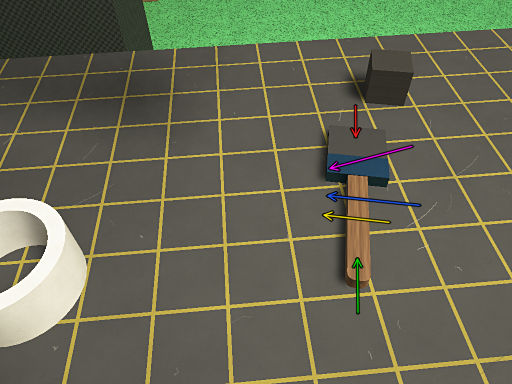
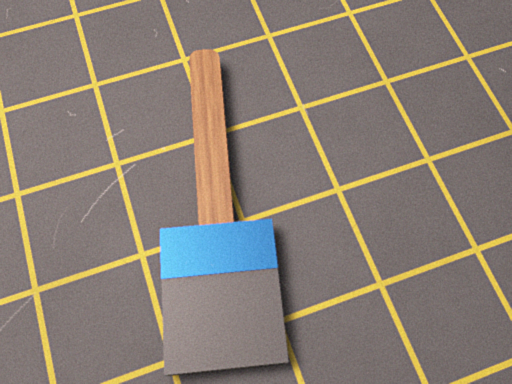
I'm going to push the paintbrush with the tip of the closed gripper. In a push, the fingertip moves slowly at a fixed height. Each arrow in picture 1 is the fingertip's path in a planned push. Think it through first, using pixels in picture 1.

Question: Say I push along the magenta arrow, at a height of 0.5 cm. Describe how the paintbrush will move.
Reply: Center of mass: [356, 177]
Path: [412, 146] to [330, 168]
Looking along the push, its line passes 2.2 cm right of the center of mass.
Pushing on the right turns it counterclockwise.
Answer: It slides, and turns counterclockwise by about 30° (seen from above).
